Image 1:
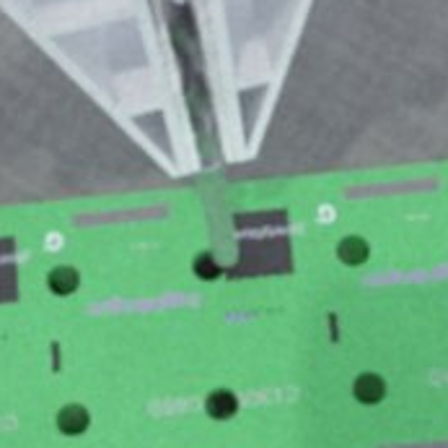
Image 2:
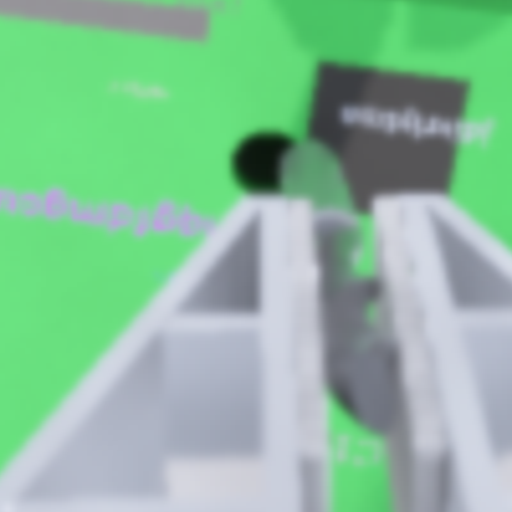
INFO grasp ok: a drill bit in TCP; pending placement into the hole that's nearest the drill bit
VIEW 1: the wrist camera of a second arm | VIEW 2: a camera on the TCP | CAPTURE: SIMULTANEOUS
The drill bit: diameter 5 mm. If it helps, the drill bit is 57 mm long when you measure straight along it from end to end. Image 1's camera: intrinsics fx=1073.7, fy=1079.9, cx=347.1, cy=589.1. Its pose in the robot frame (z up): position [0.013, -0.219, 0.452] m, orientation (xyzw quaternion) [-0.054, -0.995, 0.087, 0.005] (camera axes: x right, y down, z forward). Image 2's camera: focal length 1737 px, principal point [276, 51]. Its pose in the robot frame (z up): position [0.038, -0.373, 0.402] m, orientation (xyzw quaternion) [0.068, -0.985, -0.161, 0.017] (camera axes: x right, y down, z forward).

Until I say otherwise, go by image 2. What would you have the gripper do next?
Tilt the drill bit's tail end 2° to the left and 10° further from the camera, pivoting on its leading end. Move the drill bit 3.5 mm to the left. Then push it straight in.
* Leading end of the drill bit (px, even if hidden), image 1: [225, 257]
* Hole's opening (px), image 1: [208, 265]
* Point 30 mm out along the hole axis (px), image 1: [185, 177]
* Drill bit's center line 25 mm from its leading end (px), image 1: [207, 161]
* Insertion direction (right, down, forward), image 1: [0.00, 0.17, 0.98]
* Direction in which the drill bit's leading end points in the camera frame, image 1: [0.02, 0.35, 0.94]
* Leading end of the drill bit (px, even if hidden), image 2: [308, 168]
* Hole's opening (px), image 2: [267, 165]
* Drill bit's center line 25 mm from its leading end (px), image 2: [329, 241]
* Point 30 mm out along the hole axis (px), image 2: [270, 328]
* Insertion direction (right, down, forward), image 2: [-0.01, -0.32, 0.95]
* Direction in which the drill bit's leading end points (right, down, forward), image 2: [-0.04, -0.14, 0.99]
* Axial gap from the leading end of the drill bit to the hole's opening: 1.1 mm
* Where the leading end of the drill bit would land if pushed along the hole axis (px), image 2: [308, 163]
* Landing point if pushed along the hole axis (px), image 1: [226, 260]
